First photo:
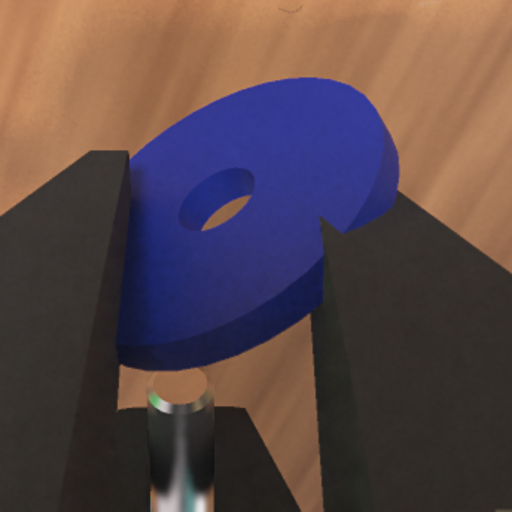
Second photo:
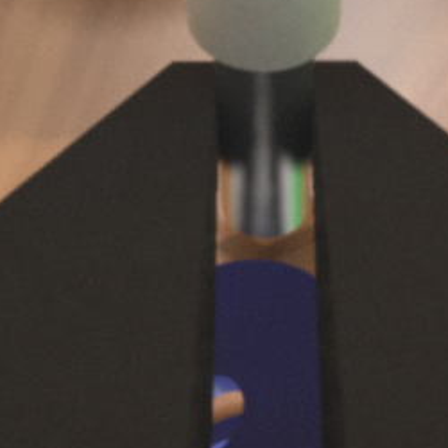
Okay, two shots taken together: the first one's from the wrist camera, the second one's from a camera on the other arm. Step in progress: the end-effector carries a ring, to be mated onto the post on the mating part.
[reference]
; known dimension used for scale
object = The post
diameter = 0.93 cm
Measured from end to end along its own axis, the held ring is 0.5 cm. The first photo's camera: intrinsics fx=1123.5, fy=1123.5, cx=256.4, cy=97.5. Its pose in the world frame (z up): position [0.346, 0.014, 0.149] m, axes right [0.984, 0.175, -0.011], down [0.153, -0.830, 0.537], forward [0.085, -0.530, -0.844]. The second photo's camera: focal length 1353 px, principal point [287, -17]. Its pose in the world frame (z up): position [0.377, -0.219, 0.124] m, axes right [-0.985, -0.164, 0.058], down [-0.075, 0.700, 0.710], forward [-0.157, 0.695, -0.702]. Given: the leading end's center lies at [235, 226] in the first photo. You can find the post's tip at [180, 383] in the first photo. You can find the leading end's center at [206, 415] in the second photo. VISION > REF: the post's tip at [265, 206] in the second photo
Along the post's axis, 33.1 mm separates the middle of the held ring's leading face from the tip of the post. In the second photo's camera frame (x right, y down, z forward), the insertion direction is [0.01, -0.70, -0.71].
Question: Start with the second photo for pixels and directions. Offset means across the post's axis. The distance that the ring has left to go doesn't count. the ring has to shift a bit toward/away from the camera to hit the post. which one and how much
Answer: away, 6.3 mm

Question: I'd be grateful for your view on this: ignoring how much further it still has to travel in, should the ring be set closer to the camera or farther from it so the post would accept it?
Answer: farther

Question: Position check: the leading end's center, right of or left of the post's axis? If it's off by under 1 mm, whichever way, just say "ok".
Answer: left

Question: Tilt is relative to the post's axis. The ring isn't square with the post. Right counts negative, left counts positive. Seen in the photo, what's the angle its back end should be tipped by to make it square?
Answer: 29°

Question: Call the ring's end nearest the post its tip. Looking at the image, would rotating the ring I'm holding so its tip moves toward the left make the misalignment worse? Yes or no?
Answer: Yes
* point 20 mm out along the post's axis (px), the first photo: [177, 273]
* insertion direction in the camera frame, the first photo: [-0.02, 0.84, 0.54]
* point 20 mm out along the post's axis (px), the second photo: [266, 307]
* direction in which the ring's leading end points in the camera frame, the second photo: [-0.48, -0.61, -0.63]
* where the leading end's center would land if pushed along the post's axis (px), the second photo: [195, 260]
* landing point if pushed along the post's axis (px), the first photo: [233, 420]
